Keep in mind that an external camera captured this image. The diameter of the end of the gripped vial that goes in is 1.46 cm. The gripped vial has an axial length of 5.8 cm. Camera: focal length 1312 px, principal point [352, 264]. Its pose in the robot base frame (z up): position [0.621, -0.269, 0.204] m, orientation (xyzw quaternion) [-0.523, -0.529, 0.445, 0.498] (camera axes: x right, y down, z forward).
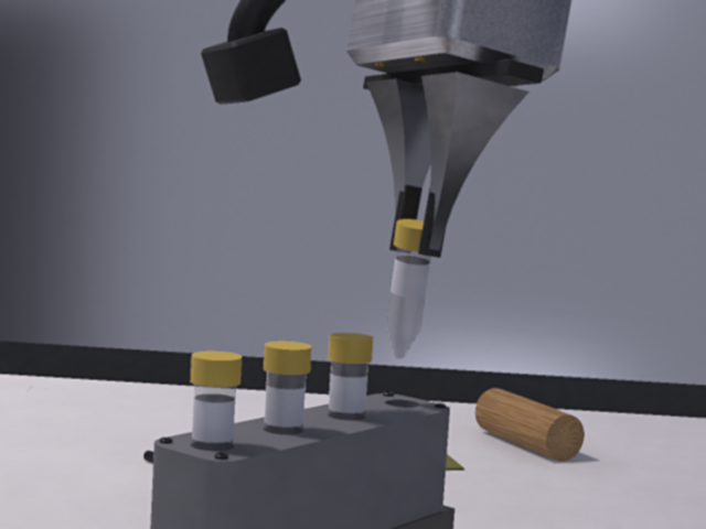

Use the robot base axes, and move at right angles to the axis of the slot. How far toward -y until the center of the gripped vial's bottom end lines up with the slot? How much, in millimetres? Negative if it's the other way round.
-2.7
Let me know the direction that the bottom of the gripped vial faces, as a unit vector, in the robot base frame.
[-0.14, -0.06, -0.99]
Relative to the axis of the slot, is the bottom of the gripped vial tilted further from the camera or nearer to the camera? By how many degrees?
7.6° further
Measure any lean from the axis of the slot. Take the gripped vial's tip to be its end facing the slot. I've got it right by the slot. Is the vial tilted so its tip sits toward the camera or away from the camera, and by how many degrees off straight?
Tip away from the camera, 7.6°
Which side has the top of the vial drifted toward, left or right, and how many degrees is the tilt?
Right, 4.1°
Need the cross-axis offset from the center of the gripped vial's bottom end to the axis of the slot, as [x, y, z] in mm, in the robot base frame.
[1.2, 2.7, 0.0]
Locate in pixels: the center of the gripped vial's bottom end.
[399, 357]
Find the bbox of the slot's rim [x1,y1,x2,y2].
[384, 399, 420, 407]
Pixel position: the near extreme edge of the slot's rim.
[402, 407]
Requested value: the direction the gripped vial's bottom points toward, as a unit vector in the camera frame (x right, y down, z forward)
[-0.13, 0.96, 0.24]
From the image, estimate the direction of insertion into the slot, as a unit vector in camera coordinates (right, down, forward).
[-0.06, 0.99, 0.11]
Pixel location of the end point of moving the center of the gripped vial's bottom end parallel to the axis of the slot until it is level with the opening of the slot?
[396, 402]
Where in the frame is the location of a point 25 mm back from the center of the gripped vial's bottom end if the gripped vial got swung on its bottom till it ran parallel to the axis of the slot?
[403, 298]
